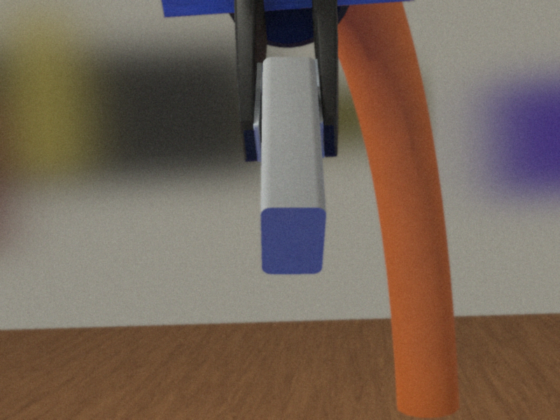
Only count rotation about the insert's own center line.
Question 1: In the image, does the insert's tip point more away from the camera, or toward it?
toward
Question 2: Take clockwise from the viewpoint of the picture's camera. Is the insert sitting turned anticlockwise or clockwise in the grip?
clockwise
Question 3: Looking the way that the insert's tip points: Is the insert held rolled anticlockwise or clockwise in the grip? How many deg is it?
4° anticlockwise
